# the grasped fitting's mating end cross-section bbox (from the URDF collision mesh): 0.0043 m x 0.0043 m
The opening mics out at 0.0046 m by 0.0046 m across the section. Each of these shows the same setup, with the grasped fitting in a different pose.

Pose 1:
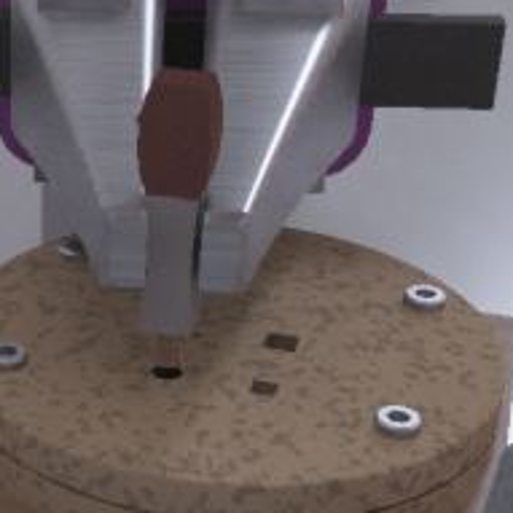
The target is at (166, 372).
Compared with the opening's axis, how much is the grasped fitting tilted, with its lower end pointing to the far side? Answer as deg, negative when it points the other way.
0
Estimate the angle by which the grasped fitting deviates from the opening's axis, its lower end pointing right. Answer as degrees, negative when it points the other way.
0
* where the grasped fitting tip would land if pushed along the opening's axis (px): (166, 372)

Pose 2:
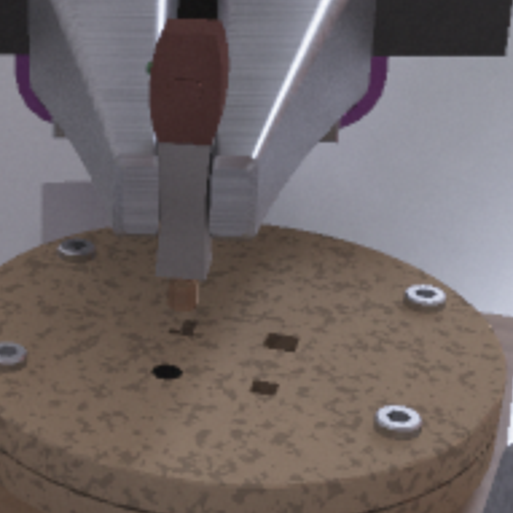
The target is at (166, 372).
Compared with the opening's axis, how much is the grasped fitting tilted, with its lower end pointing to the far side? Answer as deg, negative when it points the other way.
1
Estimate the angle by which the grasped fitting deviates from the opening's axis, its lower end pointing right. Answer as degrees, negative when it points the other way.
1
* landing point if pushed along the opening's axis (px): (180, 340)

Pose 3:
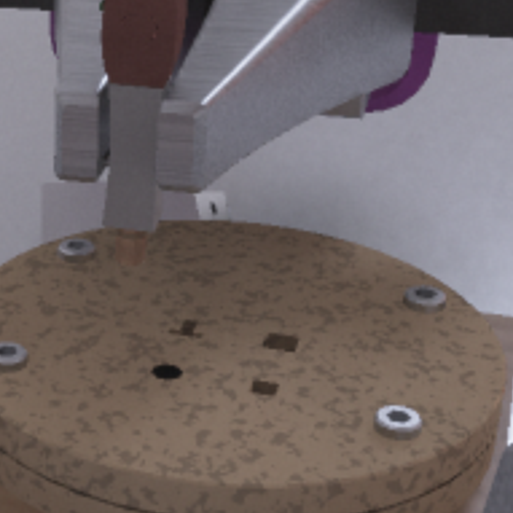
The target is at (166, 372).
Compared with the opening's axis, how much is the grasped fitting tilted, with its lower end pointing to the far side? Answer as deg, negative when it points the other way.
0
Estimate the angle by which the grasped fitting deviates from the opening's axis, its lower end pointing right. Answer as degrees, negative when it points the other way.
-1
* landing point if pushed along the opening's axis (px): (125, 359)

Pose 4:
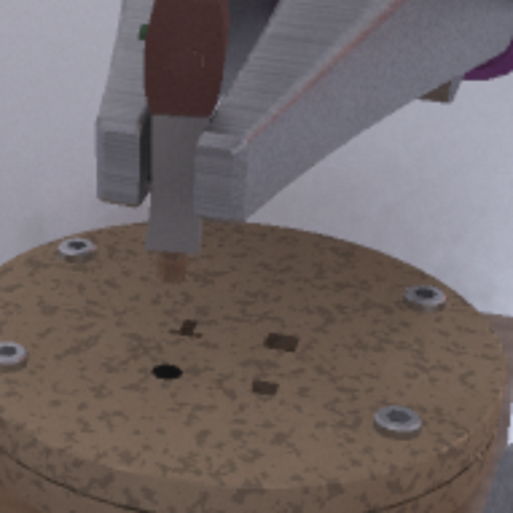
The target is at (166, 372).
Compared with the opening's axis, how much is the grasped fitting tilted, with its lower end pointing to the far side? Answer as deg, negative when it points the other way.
10
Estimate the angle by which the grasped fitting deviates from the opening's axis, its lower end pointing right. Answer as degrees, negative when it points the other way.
0
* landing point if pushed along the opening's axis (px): (165, 384)

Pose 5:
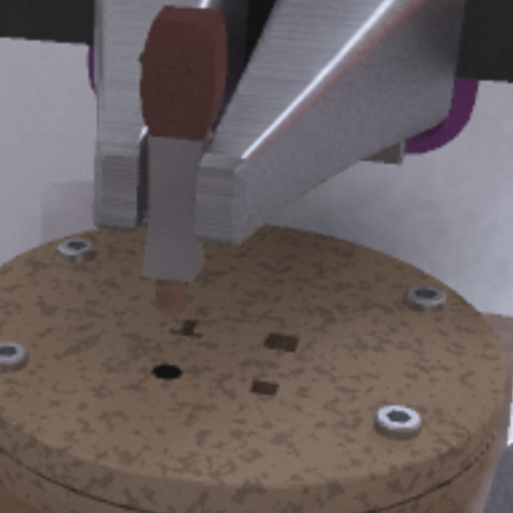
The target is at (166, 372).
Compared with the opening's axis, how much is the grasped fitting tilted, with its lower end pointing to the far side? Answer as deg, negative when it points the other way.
0
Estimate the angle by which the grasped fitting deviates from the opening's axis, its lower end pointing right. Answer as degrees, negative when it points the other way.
0
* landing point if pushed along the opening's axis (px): (166, 372)

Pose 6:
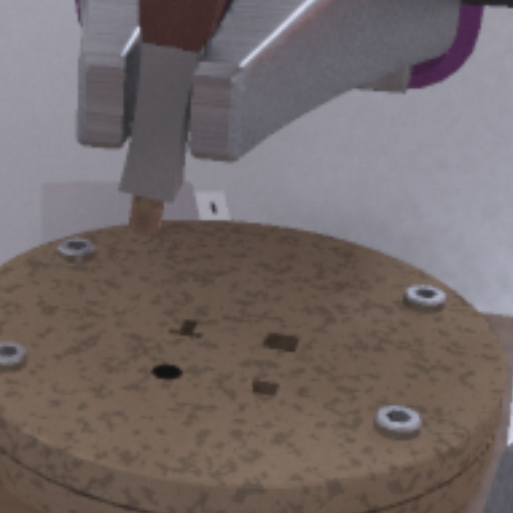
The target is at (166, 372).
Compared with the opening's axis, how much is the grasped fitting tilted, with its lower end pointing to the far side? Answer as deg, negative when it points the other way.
2
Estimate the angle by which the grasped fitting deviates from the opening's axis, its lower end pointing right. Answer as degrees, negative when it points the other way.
-6
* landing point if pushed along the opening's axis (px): (136, 388)

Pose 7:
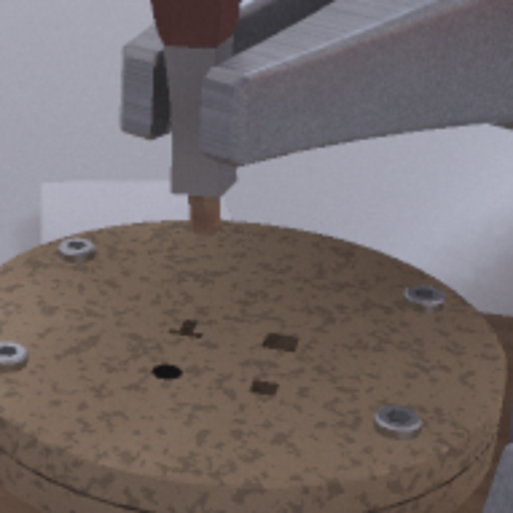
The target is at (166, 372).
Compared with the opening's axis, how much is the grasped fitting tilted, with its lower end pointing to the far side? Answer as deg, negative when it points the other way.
-3
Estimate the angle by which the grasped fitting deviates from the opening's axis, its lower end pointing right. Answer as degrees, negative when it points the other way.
5
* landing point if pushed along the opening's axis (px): (196, 361)

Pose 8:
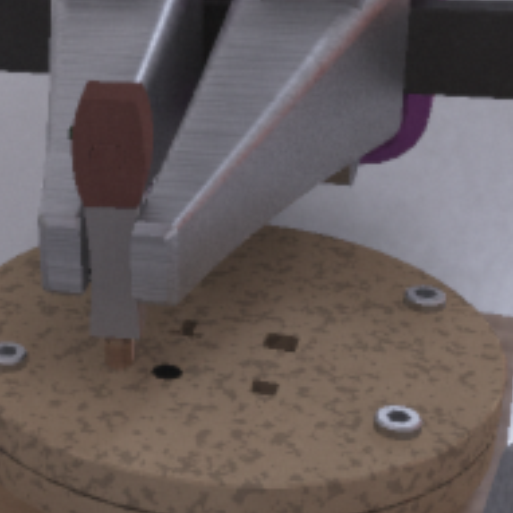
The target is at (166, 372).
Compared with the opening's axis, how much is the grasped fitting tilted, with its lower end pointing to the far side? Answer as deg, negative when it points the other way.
4
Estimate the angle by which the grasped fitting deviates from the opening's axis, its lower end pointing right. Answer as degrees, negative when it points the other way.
3
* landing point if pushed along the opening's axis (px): (119, 363)
